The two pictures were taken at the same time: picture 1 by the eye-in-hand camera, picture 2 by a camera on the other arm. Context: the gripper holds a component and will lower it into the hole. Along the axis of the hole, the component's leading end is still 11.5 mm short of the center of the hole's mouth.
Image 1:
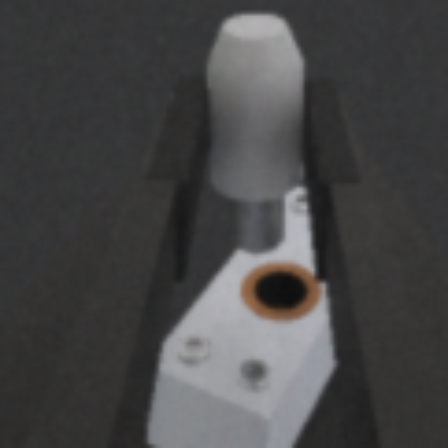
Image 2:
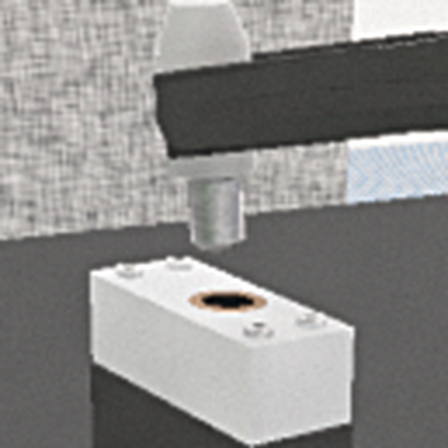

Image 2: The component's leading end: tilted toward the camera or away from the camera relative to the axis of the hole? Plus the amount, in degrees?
Away, 1 degree
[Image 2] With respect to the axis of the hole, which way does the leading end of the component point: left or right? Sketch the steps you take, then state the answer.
Leading end at (218, 245)
30 mm back along its center line: (205, 74)
If it were straight, that would be at (219, 74)
The difference has a component of 13.5 px left
At about 5.86 px/mm, that's 13.5 / 5.86 = 2.3 mm
Its back end leans asin(2.3 / 30) = 4° that way, so its leading end points right
=> Right
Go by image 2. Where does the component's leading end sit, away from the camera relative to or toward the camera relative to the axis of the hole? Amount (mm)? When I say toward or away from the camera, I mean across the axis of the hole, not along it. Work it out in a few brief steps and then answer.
Image 2: leading end at (218, 245), hole at (227, 301)
Image 1: leading end at (258, 242), hole at (281, 290)
Let g be the gap along the axis, d the offset away from image 2's camera, and s the offset to the right in image 2
s ≈ -1.7 mm
In image 2 it looks 9.8 mm out along the axis: 0.96 g + 0.29 d = 9.8
In image 1 it looks -4.6 mm across the axis (right is positive): 0.85 d + 0.53 s = -4.6
Solving: g = 11.5 mm, d = -4.4 mm
=> Toward, 4.4 mm
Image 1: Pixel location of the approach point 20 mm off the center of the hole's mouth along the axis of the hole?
(286, 201)
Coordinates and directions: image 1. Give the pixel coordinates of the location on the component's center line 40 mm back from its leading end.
(254, 37)
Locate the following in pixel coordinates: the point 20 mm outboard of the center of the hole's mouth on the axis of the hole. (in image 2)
(228, 193)
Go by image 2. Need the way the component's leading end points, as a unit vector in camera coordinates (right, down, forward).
[0.01, 0.89, 0.46]
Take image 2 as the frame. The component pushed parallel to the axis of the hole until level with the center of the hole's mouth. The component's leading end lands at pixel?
(218, 307)
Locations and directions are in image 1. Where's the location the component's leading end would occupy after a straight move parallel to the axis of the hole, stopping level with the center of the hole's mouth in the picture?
(255, 292)
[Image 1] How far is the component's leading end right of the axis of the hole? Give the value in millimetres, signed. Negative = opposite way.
-4.6
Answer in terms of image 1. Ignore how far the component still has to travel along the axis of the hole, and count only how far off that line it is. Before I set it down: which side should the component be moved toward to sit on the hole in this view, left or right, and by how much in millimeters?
Right, 4.6 millimeters
